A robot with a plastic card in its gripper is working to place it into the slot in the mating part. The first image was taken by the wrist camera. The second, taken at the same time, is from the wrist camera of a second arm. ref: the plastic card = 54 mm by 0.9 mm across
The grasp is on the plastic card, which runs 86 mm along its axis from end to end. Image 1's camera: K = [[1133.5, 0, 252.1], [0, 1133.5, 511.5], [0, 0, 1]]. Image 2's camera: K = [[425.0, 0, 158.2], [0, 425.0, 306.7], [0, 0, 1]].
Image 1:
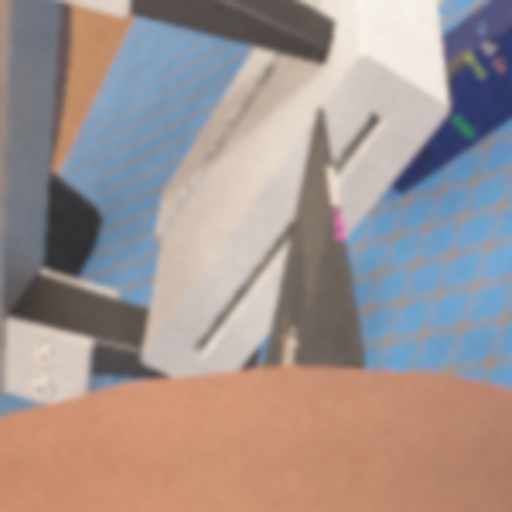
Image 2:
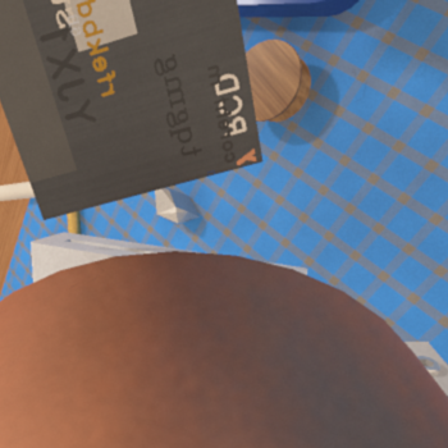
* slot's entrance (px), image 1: (278, 248)
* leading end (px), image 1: (281, 288)
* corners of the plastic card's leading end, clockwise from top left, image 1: (315, 116), (321, 117), (253, 436), (247, 435)
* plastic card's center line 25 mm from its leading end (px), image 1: (282, 356)
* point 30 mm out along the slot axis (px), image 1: (271, 373)
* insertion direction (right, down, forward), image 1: [0.05, -0.76, 0.65]
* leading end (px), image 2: (149, 191)
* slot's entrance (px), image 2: (162, 254)
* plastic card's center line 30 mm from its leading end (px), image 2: (113, 51)
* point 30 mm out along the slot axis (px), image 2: (169, 124)
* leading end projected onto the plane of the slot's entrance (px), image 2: (147, 253)
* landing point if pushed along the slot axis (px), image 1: (285, 229)
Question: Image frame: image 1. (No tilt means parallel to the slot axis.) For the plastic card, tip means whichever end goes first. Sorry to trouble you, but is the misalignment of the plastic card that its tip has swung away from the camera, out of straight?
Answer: Yes
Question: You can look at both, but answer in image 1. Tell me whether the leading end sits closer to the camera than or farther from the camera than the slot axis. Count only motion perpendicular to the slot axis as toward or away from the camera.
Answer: closer
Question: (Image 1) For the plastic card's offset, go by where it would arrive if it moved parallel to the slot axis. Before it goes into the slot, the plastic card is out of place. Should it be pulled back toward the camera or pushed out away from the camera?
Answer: Pushed out
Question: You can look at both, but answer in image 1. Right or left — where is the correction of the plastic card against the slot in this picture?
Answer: Left
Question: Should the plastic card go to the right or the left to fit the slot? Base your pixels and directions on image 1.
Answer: It should go to the left.
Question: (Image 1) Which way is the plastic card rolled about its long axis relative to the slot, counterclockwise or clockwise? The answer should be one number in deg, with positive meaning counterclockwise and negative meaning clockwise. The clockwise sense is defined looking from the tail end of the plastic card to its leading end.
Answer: +21
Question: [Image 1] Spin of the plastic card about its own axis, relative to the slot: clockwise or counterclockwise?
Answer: counterclockwise
